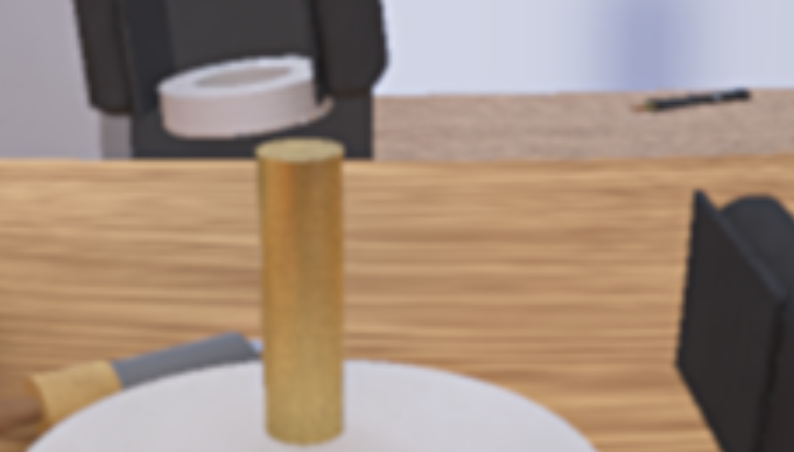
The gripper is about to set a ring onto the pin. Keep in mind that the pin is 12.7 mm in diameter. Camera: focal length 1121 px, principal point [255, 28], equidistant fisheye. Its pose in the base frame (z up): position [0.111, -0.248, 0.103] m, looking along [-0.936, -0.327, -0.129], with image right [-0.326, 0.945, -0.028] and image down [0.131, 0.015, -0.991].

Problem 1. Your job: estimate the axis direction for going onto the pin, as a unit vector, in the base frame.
[0.00, 0.00, -1.00]
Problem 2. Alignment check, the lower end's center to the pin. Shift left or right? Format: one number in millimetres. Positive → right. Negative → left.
+7
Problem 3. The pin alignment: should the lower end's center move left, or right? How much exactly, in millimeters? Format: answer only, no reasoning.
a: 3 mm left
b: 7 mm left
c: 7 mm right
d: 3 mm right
c
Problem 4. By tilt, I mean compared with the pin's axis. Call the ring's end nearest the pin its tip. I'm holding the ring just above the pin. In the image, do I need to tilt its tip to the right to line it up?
No
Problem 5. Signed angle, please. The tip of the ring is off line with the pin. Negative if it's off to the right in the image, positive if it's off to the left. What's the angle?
-6.0°
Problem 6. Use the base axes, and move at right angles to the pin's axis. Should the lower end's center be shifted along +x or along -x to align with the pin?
-x
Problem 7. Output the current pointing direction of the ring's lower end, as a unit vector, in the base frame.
[-0.04, 0.09, -0.99]
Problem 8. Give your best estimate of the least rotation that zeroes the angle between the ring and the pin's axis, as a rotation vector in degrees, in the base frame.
[-5, -3, 0]
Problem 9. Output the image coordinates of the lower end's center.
[248, 115]
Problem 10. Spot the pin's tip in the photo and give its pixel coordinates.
[299, 150]
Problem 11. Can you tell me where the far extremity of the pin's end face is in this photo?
[298, 140]
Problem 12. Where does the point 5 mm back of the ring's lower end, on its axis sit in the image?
[243, 80]
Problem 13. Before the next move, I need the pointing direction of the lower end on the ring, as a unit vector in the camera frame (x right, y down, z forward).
[0.13, 0.98, 0.14]
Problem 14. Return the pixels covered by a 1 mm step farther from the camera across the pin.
1.6
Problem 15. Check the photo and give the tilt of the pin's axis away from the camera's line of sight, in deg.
76.3 degrees
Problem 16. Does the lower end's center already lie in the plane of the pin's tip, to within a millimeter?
no
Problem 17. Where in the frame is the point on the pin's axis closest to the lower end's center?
[298, 106]
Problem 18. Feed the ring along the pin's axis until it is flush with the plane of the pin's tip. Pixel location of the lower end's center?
[250, 160]
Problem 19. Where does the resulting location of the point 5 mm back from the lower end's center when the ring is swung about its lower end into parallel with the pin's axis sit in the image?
[247, 79]
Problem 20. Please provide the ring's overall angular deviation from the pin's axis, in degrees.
6.0 degrees
